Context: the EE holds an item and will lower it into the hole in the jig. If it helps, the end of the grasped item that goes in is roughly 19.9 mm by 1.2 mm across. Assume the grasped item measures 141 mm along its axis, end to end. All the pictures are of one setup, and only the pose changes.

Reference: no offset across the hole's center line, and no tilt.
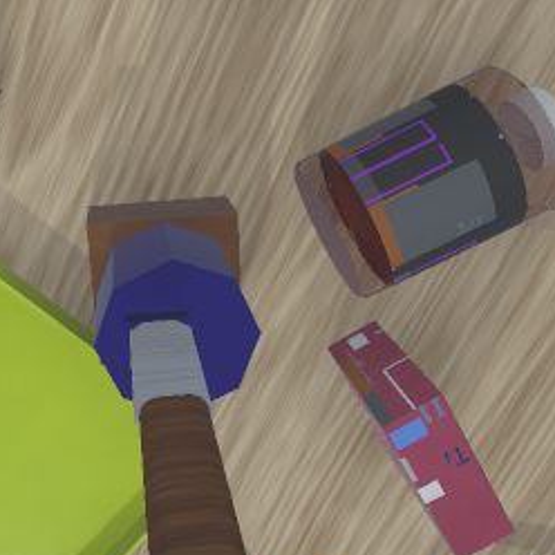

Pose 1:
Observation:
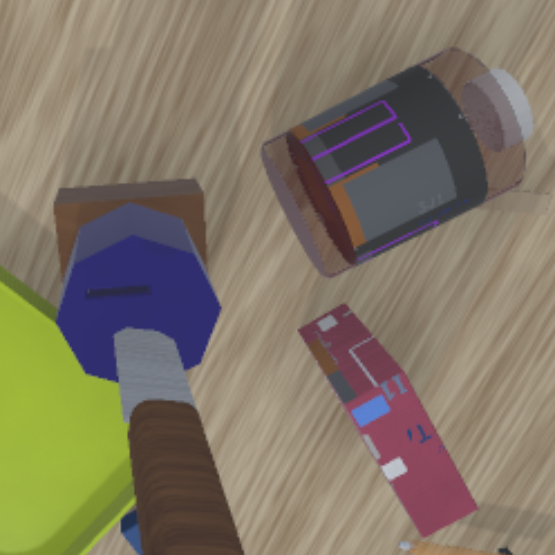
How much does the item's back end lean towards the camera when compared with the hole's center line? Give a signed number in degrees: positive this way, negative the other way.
1

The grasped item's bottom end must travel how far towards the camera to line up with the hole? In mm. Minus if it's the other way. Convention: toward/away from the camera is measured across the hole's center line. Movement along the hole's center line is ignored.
9.9

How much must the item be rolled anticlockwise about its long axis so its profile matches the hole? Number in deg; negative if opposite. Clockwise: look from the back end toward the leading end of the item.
13
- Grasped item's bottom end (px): (142, 330)
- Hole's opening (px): (118, 292)

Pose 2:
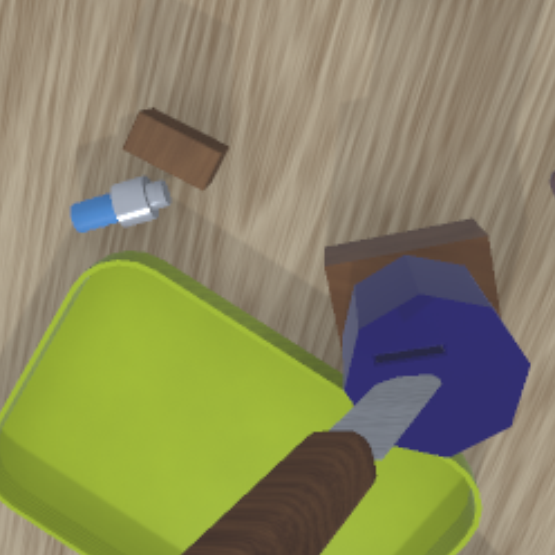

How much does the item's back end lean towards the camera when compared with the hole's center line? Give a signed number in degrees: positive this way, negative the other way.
9

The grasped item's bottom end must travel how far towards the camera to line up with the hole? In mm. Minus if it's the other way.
3.3

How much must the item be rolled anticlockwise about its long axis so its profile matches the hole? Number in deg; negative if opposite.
-2
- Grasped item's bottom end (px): (414, 376)
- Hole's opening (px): (409, 355)

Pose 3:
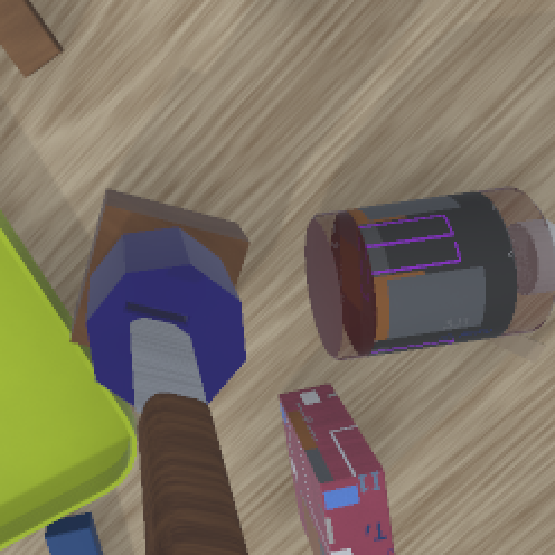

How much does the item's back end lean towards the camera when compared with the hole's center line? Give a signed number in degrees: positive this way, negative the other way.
0

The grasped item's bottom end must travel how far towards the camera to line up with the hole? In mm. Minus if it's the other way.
-0.1

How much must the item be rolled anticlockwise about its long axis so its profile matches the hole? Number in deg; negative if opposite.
0
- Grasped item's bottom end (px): (158, 321)
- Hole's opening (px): (157, 313)

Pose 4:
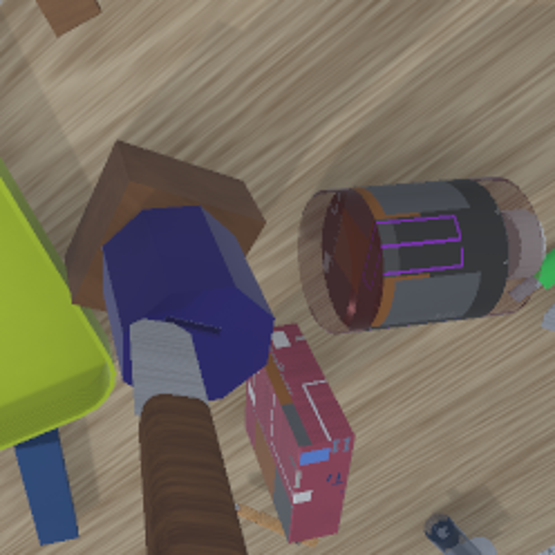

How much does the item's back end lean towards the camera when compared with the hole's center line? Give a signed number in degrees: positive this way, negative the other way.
21

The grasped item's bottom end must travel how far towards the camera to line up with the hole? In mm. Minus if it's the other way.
-9.0

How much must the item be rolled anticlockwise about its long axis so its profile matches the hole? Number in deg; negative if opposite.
-11
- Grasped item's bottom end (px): (158, 322)
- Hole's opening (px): (193, 327)

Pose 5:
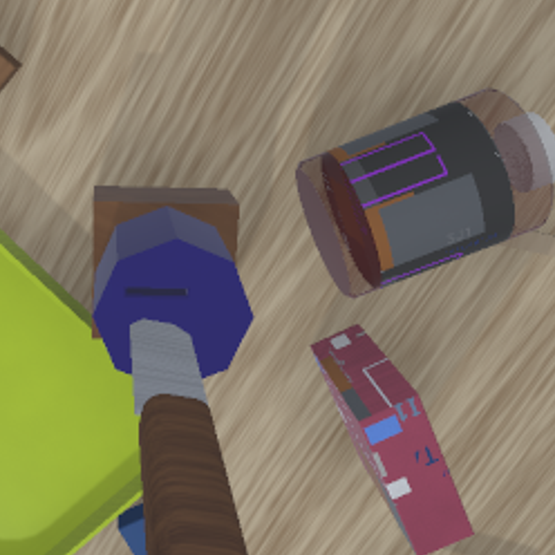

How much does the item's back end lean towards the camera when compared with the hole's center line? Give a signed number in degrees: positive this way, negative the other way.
0

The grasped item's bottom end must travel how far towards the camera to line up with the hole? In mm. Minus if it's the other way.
4.6

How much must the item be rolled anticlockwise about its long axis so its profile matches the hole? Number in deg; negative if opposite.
10
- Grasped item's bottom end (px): (158, 322)
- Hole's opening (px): (157, 292)
